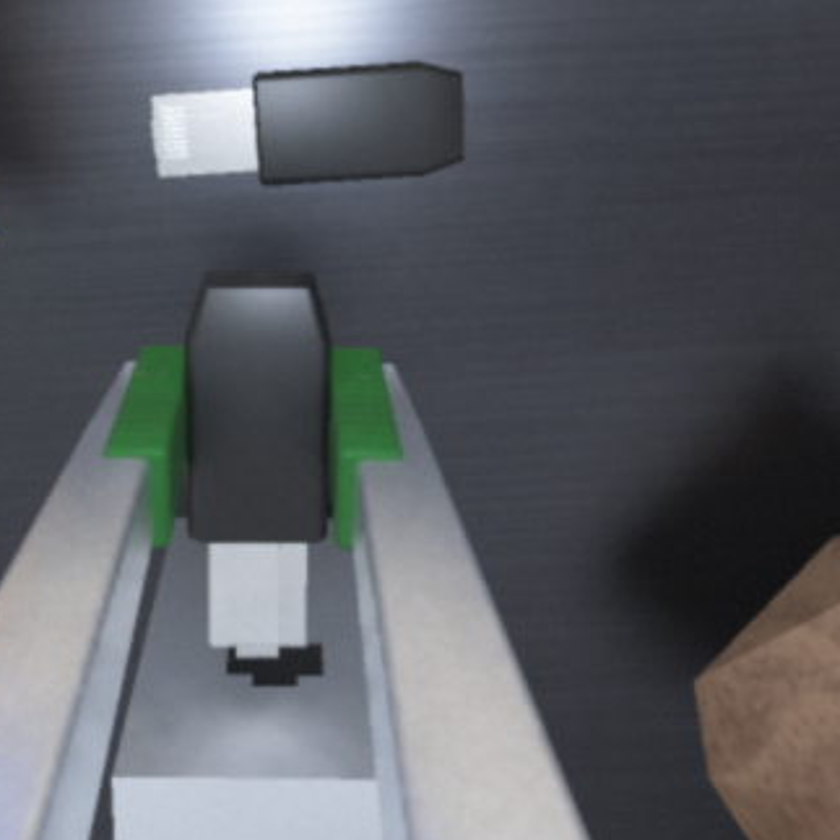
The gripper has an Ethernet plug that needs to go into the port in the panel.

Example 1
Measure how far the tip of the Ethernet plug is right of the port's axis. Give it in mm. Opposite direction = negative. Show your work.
Tip at (258, 632), port at (275, 658)
Gap along the axis ≈ 5.0 mm
Pushed straight in, it lands at (258, 667)
Its miss has a component of 16.8 px left
Scale that way ≈ 7.87 px/mm
Offset = 16.8 / 7.87 = 2.1 mm
Final answer: -2.1
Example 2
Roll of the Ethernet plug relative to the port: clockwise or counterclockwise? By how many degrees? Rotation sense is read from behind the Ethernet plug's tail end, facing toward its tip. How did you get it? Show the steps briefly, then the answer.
Across its tip, its midline runs from (211, 632) to (304, 633)
Matched to the port, that would run from (211, 632) to (304, 633)
So it's rolled about 0°
Final answer: 0°
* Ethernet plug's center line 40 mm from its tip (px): (258, 323)
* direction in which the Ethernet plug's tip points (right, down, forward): [-0.01, 0.97, 0.26]
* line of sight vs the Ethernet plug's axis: 58°
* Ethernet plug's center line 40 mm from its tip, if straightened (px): (258, 323)
